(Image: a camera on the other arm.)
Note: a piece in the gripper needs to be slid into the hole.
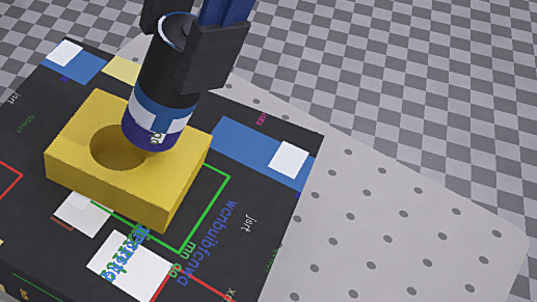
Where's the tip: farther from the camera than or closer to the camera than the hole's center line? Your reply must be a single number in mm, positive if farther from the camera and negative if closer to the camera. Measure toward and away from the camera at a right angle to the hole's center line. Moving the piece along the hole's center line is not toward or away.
5
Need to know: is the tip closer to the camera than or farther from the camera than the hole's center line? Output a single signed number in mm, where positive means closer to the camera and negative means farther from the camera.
-5
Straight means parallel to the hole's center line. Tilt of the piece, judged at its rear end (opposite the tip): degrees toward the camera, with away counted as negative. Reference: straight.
-5°
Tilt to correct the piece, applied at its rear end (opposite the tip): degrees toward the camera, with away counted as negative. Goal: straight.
5°
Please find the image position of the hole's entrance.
(119, 146)
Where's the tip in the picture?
(149, 130)
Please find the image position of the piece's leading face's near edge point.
(147, 151)
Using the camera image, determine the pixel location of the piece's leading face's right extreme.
(177, 137)
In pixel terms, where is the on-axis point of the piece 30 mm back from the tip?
(173, 77)
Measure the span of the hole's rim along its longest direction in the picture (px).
60 px
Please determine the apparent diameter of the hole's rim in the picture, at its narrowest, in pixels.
46 px
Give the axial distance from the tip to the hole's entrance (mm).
8 mm
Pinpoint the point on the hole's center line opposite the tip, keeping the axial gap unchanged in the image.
(120, 135)
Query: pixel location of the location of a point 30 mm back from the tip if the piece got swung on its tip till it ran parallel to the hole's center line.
(158, 78)
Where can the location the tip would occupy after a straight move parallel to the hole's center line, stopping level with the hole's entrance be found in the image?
(147, 141)
